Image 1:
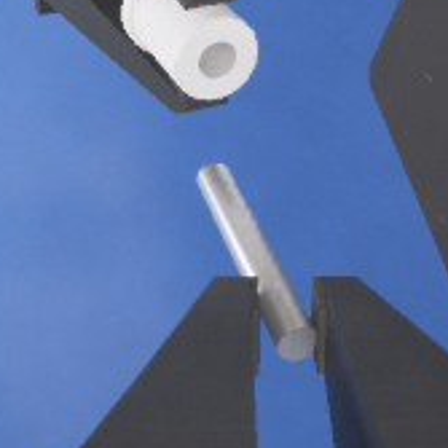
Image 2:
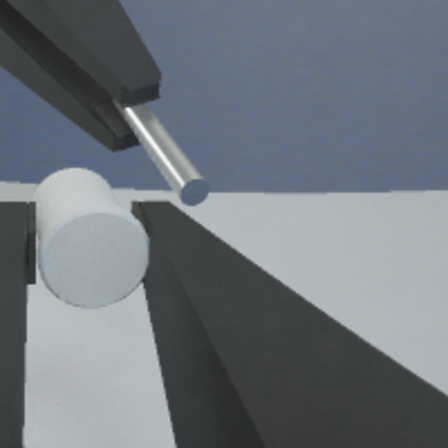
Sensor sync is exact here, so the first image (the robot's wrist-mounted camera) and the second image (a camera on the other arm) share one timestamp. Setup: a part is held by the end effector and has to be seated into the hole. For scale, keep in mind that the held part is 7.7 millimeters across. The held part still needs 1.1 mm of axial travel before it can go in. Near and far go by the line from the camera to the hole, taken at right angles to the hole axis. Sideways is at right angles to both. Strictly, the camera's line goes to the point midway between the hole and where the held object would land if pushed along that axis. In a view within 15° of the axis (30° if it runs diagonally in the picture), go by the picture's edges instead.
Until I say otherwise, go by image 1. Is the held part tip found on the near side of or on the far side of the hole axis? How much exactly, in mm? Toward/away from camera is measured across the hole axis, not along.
far side, 24 mm
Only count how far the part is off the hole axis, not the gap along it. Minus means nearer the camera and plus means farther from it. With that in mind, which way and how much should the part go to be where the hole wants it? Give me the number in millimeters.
-24 mm
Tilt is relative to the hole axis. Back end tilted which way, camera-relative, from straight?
Toward the camera.
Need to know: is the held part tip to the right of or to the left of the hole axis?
left
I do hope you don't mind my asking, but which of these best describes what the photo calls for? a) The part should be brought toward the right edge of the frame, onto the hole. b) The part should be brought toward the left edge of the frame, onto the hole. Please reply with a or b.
a
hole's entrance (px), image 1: [217, 60]
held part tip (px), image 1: [213, 177]
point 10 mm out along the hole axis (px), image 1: [237, 81]
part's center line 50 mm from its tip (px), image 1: [280, 310]
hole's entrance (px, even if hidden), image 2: [73, 206]
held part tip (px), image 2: [194, 192]
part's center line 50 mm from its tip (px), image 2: [134, 110]
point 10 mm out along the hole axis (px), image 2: [66, 192]
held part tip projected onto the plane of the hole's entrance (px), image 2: [196, 194]
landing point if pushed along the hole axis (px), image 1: [211, 175]
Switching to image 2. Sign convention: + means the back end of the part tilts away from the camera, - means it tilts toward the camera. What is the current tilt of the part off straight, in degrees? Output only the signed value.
-11
